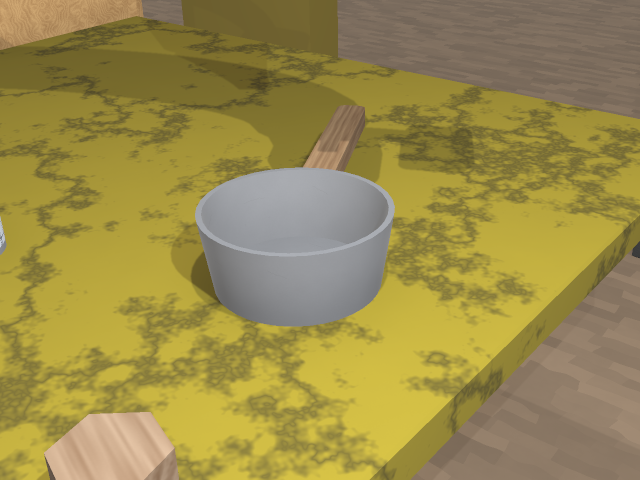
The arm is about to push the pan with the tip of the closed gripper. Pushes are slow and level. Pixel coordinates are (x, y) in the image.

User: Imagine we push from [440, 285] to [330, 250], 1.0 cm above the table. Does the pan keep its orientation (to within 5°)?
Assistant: No.
